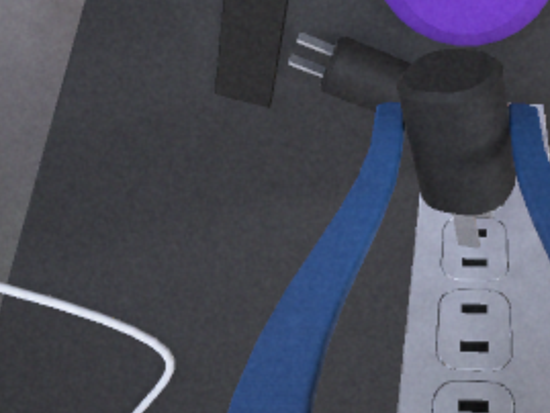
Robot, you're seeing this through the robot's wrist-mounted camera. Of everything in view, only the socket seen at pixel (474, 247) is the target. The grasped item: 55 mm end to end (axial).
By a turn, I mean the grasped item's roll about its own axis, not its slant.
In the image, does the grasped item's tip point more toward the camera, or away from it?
Away
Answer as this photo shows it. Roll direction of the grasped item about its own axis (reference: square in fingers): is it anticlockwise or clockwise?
Clockwise
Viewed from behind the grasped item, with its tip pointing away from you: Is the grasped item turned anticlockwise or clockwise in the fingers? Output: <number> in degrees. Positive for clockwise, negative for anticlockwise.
20.9
